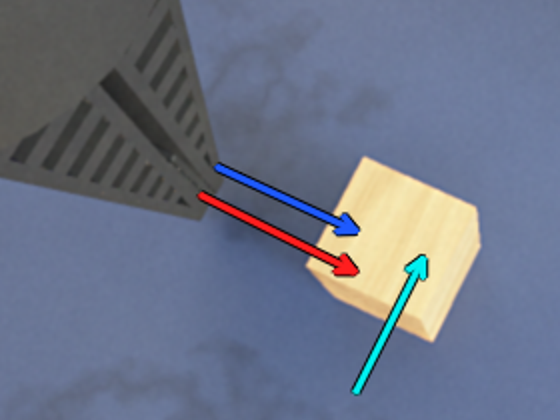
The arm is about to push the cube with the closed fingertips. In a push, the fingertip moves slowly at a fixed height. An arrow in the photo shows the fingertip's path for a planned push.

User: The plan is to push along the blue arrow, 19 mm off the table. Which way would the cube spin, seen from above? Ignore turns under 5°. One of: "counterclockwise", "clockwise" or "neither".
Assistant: neither

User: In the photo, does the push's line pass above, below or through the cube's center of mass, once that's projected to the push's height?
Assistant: Through it

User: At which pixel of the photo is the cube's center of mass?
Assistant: (400, 255)

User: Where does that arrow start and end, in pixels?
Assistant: From (217, 167) to (355, 230)
